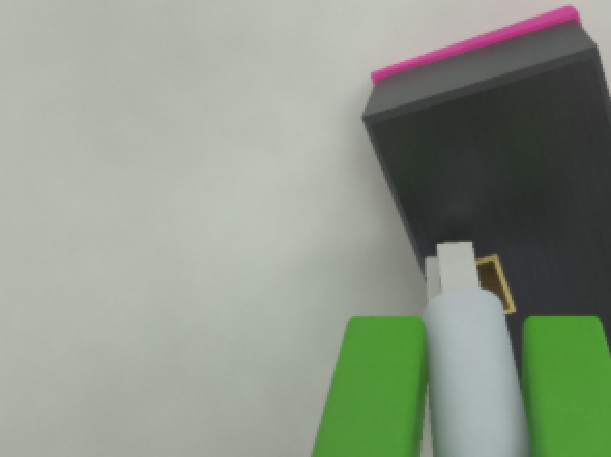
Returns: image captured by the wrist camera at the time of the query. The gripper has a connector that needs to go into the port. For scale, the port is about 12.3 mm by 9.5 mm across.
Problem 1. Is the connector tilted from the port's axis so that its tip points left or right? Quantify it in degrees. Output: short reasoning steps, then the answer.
Tip at (454, 264)
30 mm back along its center line: (473, 396)
If it were straight, that would be at (452, 368)
The difference has a component of 19.5 px right
At about 6.45 px/mm, that's 19.5 / 6.45 = 3.0 mm
Its rear end leans asin(3.0 / 30) = 6° that way, so its tip points left
So: left, 6 degrees

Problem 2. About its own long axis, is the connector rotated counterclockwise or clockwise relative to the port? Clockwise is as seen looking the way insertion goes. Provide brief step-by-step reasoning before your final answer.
Across its tip, its midline runs from (431, 266) to (476, 262)
Matched to the port, that would run from (432, 271) to (475, 258)
So it's rolled about 17° clockwise
So: clockwise

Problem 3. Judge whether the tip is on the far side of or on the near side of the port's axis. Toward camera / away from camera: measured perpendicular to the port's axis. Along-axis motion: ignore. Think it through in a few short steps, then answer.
Tip at (454, 264), port at (484, 289)
Gap along the axis ≈ 4.1 mm
Pushed straight in, it lands at (454, 253)
Its miss has a component of 36.6 px to the near side
Scale that way ≈ 4.28 px/mm
Offset = 36.6 / 4.28 = 8.6 mm
So: near side

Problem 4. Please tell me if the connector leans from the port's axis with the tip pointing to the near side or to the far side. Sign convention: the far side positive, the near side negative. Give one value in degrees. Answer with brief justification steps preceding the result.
If it were straight, the connector would be seen about 32° from end-on
It's seen about 43° from end-on
Its rear end leans 43 - 32 = 11° to the far side, so its tip points to the near side
So: -11
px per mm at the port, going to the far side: 4.2
